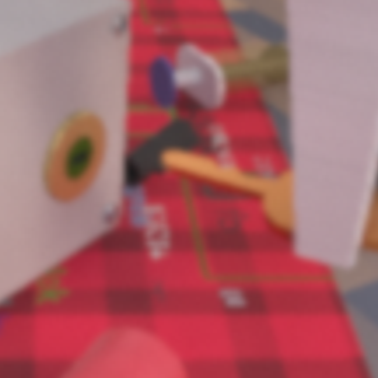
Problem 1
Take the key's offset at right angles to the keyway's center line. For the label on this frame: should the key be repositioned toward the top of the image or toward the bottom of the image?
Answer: Bottom
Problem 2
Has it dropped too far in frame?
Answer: No
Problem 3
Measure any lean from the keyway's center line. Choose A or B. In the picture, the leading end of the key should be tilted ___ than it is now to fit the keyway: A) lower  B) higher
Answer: B
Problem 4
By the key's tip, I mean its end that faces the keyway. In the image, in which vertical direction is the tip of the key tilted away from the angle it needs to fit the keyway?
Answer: Down
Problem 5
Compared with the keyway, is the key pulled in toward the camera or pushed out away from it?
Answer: Pushed out
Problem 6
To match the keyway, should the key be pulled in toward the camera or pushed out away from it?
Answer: Pulled in
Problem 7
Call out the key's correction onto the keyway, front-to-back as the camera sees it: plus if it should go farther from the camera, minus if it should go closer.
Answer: -5.3 mm
